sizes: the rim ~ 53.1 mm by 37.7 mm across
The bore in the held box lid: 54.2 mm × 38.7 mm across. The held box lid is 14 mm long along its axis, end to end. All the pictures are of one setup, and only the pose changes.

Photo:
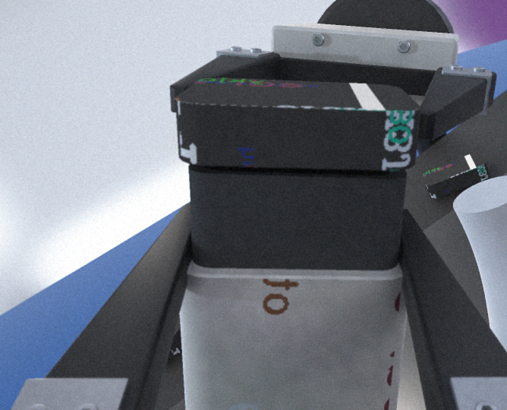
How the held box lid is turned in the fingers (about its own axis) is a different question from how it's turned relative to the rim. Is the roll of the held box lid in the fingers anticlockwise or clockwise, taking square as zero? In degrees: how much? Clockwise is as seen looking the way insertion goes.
16° anticlockwise
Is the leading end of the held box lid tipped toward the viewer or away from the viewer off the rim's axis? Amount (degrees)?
0°
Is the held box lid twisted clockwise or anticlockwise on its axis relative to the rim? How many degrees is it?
0°
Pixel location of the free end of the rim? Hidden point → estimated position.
[300, 154]
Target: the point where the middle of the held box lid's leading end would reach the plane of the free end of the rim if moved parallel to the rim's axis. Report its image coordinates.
[299, 154]
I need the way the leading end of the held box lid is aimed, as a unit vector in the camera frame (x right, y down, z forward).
[-0.05, 0.94, 0.35]

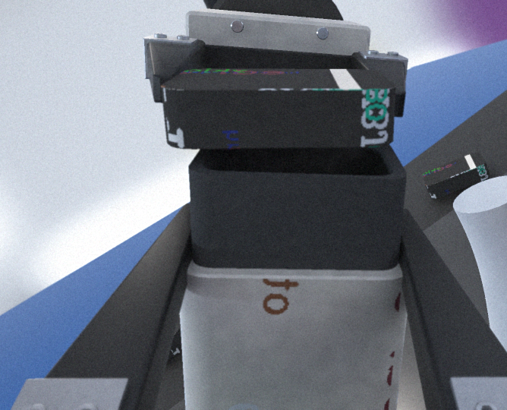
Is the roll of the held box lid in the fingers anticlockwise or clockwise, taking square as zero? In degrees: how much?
2° clockwise
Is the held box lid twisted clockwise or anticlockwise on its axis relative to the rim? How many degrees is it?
1° anticlockwise
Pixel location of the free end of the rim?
[300, 154]
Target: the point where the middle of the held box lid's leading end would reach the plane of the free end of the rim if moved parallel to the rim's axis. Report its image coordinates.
[283, 146]
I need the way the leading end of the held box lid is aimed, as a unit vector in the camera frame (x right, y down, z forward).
[-0.01, 0.94, 0.35]

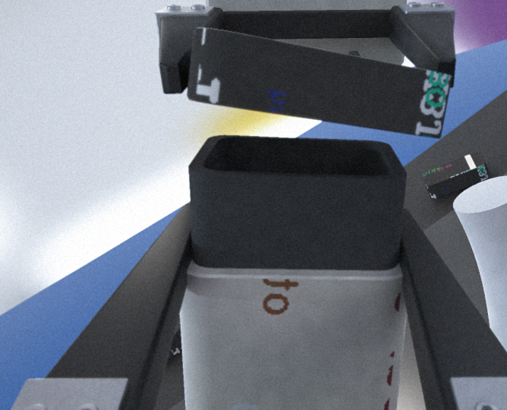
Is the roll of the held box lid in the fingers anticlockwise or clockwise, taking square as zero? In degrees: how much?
13° anticlockwise
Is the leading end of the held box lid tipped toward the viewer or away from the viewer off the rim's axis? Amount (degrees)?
10° toward
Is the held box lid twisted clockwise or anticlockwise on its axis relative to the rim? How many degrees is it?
12° anticlockwise
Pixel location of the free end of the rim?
[300, 154]
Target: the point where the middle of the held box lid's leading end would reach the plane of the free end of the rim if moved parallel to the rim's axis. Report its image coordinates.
[307, 165]
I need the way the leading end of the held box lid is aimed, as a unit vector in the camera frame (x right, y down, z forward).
[-0.16, 0.97, 0.17]

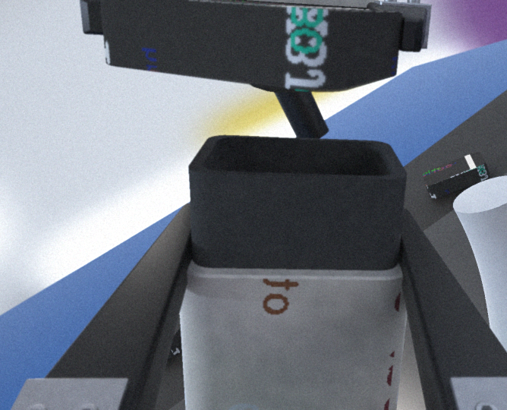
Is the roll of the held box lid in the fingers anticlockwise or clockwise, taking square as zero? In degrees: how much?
28° clockwise
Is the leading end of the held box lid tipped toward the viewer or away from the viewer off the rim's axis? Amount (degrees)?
0°
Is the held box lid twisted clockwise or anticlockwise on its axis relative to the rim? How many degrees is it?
28° clockwise
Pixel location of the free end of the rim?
[300, 154]
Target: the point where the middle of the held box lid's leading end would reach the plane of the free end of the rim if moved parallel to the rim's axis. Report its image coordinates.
[257, 168]
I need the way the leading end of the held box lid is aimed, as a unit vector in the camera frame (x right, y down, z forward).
[-0.06, 0.94, 0.35]

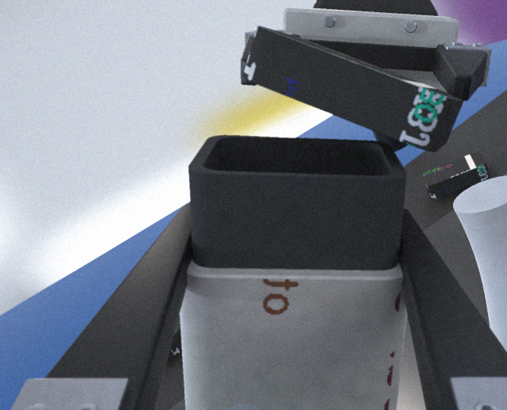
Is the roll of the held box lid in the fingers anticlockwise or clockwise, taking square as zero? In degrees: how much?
12° clockwise
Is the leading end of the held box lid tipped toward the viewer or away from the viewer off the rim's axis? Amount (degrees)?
3° toward
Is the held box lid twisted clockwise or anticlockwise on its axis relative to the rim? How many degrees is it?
22° clockwise
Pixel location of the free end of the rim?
[300, 154]
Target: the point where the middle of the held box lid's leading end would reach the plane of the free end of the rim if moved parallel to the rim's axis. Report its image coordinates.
[348, 142]
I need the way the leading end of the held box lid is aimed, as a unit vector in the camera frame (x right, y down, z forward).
[-0.33, 0.90, 0.27]

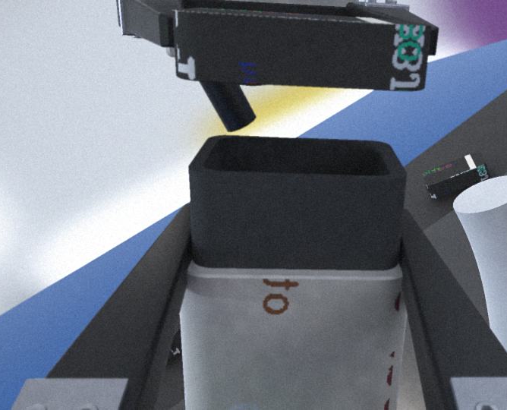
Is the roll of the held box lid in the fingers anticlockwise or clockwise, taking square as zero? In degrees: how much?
11° clockwise
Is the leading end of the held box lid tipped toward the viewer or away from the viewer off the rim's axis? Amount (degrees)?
0°
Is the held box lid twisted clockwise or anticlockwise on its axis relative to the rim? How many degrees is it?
0°
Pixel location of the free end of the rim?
[300, 154]
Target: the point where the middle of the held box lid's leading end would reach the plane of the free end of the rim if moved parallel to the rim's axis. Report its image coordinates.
[301, 154]
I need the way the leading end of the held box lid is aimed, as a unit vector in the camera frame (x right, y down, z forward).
[-0.06, 0.94, 0.35]

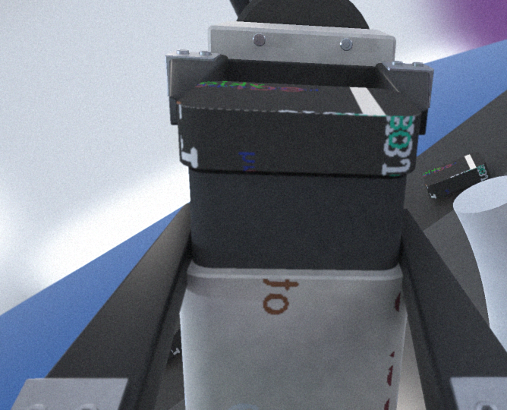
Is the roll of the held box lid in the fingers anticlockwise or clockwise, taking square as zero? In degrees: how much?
0°
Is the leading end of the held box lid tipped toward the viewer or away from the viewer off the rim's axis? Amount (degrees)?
0°
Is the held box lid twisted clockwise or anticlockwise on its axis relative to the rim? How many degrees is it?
0°
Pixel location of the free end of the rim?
[300, 154]
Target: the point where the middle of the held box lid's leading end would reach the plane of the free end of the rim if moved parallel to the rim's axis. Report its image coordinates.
[300, 154]
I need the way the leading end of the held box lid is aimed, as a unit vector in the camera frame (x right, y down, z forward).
[-0.06, 0.94, 0.35]

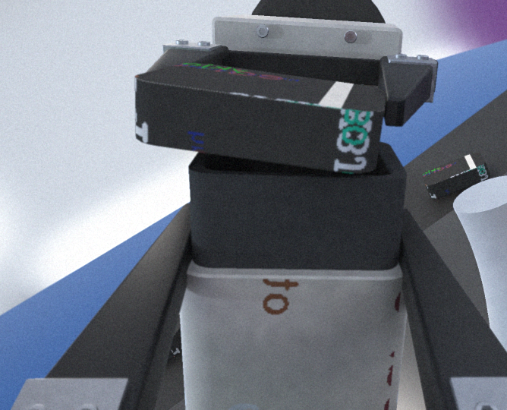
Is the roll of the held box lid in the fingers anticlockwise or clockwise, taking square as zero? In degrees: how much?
3° clockwise
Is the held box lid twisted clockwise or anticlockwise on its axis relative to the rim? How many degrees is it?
9° clockwise
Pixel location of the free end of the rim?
[300, 154]
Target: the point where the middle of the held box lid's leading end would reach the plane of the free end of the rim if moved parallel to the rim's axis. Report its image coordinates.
[268, 156]
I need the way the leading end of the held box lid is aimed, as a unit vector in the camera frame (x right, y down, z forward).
[-0.12, 0.93, 0.34]
